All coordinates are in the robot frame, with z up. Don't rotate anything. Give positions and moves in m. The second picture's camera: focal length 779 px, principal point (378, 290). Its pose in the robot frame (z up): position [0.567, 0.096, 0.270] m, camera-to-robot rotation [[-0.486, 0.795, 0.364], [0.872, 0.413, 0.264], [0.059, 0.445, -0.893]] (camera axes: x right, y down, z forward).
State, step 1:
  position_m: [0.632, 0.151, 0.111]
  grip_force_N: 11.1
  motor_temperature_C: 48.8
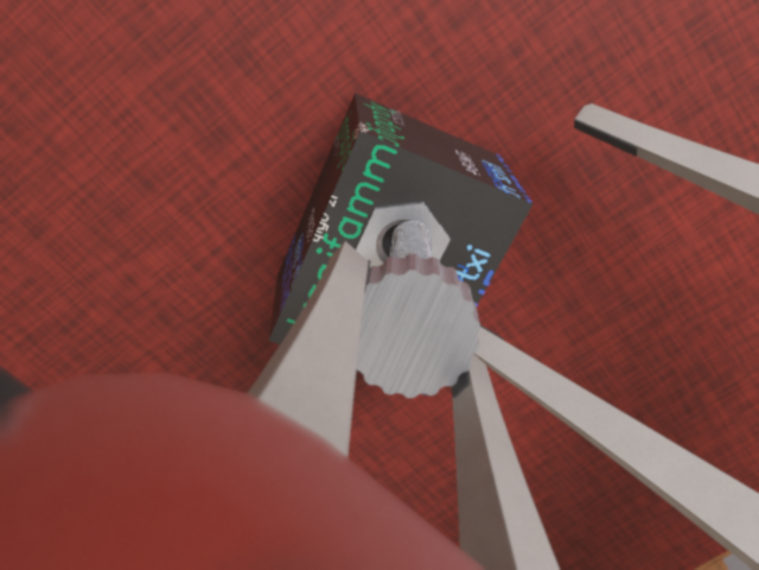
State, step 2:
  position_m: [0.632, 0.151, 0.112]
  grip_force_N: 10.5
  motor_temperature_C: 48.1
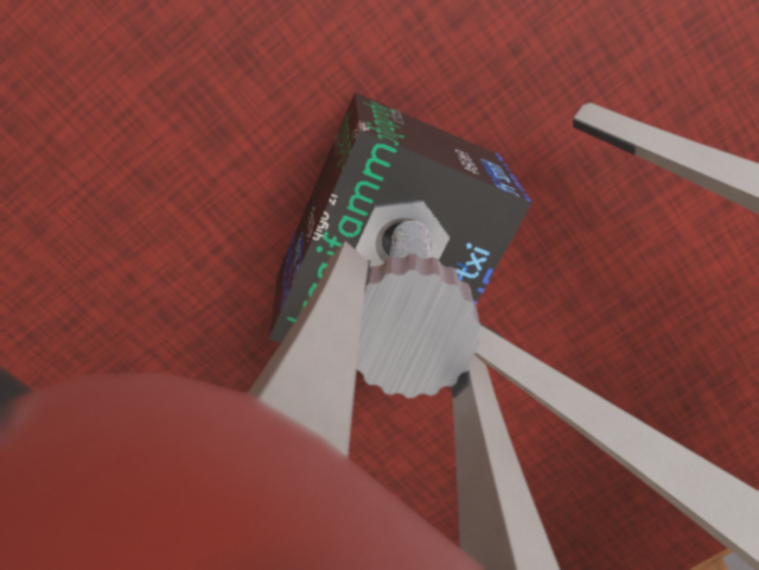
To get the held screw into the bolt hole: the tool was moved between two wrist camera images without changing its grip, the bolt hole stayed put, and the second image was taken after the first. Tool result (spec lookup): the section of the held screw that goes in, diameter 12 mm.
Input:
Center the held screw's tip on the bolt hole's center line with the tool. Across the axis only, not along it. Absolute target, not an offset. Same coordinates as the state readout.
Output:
[0.635, 0.150, 0.112]
